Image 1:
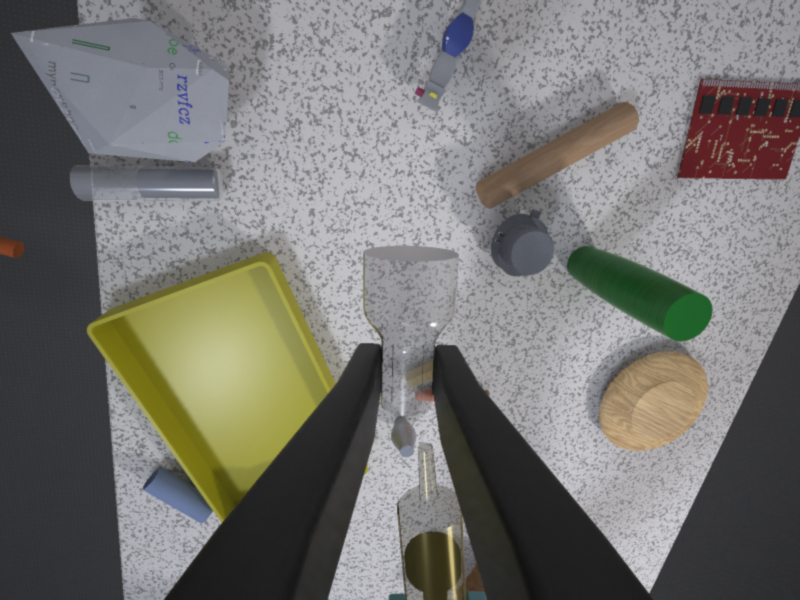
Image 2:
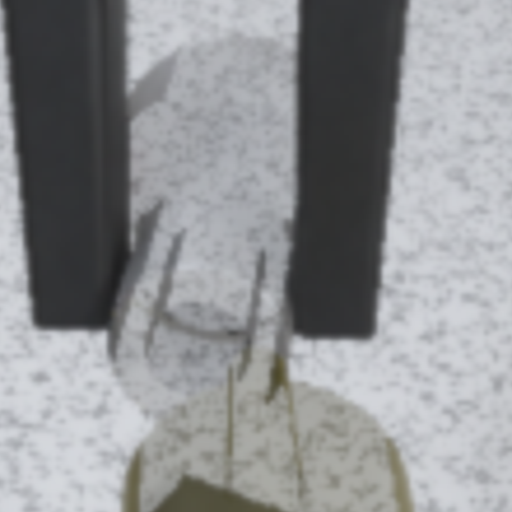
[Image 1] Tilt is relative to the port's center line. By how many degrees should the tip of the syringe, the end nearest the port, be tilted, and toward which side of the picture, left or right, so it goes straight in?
6° to the right
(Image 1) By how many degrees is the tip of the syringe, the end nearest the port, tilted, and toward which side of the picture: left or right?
6° to the left
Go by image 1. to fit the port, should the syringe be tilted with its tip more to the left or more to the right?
right
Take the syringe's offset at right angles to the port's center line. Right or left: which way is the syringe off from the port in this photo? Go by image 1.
It's off to the right.
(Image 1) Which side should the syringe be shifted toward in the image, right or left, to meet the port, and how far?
Left, 6.4 mm
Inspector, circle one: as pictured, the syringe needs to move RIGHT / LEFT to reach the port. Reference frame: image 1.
Left
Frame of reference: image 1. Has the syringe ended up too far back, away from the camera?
No
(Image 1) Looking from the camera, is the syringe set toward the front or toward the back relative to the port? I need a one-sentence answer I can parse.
It is set toward the front.
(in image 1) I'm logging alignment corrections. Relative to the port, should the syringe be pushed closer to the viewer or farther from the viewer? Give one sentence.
It should be pushed farther from the viewer.
